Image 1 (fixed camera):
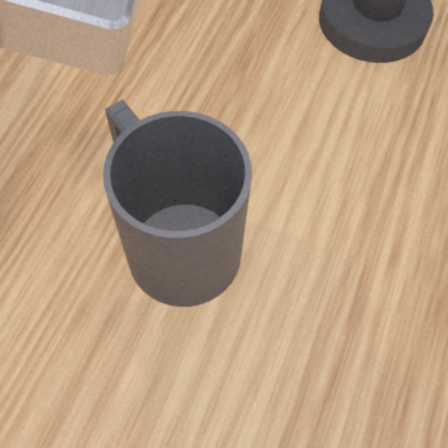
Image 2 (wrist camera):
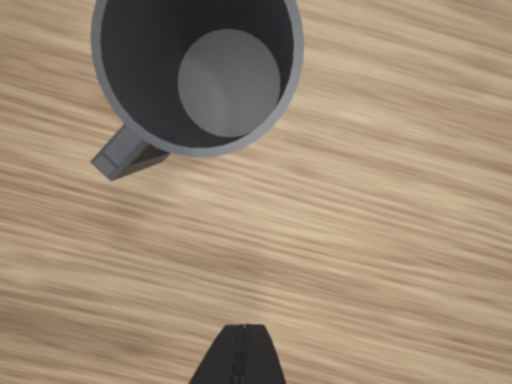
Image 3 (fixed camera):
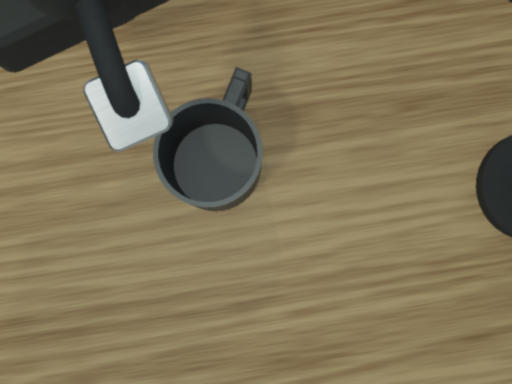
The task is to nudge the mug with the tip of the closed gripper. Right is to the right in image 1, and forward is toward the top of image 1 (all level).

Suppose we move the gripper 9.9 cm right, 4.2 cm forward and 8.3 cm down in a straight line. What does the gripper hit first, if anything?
The mug
